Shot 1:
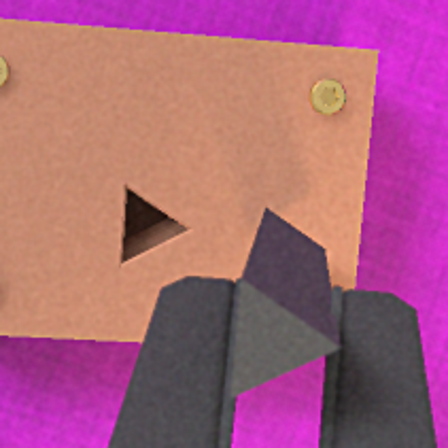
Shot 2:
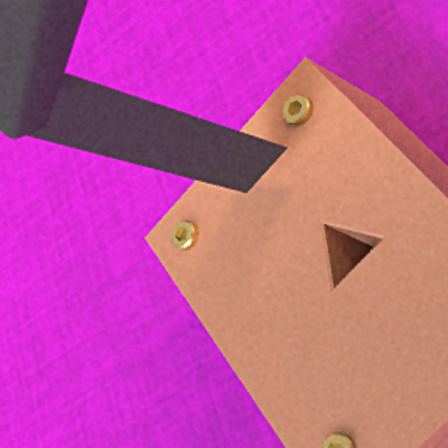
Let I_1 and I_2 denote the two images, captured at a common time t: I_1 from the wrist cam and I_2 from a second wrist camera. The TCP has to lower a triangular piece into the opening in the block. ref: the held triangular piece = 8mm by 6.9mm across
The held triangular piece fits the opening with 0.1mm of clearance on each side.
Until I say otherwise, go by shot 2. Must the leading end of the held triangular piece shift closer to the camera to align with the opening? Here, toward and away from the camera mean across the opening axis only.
yes
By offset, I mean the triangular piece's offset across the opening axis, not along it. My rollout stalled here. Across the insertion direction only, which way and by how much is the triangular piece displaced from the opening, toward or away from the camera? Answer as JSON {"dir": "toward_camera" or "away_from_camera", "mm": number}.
{"dir": "away_from_camera", "mm": 13.4}
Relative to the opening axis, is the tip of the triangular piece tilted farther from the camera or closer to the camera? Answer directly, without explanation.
farther
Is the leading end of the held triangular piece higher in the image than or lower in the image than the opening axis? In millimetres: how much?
higher, 5.4 mm
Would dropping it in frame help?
Yes
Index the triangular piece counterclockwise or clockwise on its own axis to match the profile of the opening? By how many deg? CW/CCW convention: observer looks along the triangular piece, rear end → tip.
0°
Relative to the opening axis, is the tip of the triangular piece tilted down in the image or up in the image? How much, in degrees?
up, 5°
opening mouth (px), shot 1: (146, 227)
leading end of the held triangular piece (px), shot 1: (283, 245)
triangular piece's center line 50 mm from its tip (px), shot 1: (276, 299)
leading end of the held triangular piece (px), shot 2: (255, 158)
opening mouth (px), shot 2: (344, 249)
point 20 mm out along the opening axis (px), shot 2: (244, 203)
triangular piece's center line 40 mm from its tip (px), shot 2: (74, 102)
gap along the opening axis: 6.2 mm
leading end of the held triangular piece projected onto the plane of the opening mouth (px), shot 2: (284, 172)
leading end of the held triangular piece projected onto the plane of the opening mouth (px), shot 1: (271, 239)
